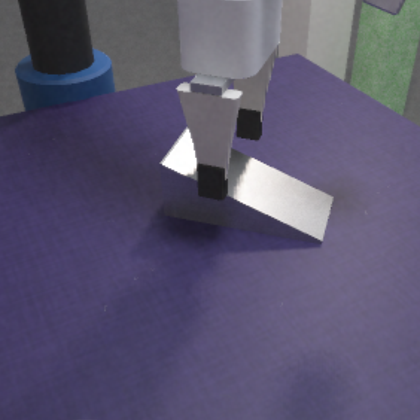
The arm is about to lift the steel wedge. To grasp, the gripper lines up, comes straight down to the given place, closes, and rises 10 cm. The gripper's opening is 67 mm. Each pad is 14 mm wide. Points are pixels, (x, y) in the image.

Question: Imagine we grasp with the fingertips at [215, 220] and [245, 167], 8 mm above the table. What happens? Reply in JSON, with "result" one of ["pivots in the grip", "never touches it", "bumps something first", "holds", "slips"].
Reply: {"result": "holds"}
